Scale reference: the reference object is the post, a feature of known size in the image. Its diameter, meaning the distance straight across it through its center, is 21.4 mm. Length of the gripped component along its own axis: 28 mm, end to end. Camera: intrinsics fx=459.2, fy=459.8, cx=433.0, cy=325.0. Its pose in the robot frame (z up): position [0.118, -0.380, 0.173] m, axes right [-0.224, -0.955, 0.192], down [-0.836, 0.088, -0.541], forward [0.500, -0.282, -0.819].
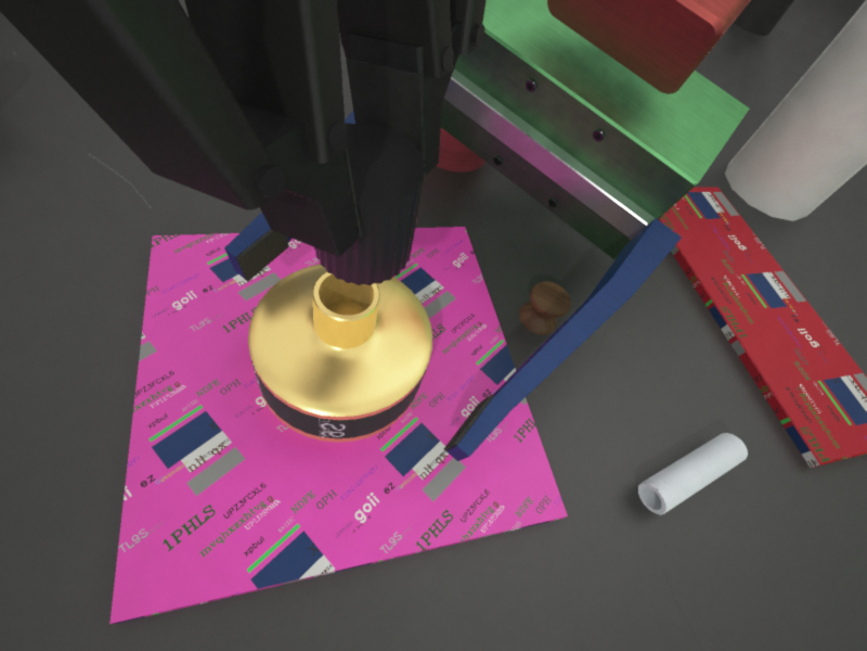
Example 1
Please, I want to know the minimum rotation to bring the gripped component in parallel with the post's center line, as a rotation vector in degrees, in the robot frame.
[3, 3, 0]
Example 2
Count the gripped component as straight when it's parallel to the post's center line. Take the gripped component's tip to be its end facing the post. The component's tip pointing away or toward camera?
away
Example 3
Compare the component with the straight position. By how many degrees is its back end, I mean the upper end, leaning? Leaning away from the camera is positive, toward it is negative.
-3°
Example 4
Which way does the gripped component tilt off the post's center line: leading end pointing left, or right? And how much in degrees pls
2° right
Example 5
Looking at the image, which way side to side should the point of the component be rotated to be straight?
Left
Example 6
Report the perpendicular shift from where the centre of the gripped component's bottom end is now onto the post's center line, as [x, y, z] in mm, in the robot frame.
[4.5, 2.9, 0.0]
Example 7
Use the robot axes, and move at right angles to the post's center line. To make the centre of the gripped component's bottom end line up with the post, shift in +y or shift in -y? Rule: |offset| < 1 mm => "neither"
+y
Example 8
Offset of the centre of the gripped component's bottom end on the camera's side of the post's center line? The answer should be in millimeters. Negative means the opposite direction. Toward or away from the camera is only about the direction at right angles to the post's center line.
3.8
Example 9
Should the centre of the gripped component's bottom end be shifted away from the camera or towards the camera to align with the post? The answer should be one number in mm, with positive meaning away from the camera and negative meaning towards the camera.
3.8
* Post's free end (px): (346, 292)
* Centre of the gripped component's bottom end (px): (363, 246)
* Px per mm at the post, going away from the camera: 2.5
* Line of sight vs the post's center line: 37°
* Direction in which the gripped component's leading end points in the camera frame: [-0.16, 0.50, 0.85]
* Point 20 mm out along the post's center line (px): (349, 250)
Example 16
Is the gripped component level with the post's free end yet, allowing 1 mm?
No
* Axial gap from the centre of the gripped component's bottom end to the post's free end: 26.7 mm
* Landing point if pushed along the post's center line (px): (357, 303)
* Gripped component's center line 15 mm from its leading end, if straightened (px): (367, 203)
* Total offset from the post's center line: 5.4 mm
